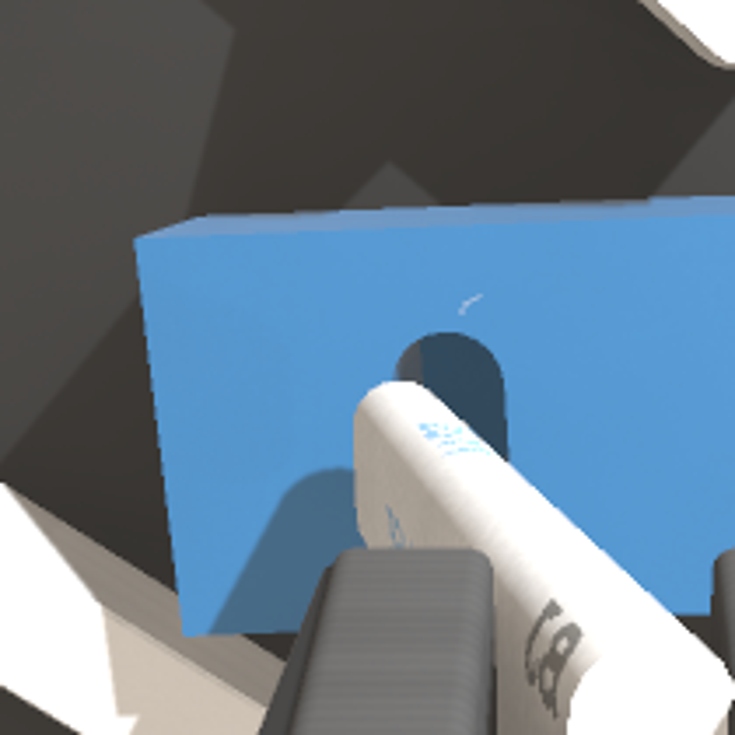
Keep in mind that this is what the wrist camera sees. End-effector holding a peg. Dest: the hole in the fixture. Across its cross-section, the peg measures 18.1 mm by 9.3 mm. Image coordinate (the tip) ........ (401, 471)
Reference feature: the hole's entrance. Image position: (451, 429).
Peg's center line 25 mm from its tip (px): (445, 527)
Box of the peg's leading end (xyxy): [352, 381, 448, 558]
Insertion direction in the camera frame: [-0.03, -0.30, 0.95]
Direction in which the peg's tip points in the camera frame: [-0.29, -0.28, 0.92]
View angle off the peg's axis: 14 deg
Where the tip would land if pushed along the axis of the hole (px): (412, 448)
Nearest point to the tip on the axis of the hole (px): (442, 450)
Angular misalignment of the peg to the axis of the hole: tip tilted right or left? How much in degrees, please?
15 deg left
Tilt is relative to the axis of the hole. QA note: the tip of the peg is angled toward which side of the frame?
Left
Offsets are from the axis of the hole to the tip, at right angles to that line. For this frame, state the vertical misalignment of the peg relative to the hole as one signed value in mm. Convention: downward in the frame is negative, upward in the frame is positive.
-2.1 mm
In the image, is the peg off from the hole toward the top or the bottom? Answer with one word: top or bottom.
bottom
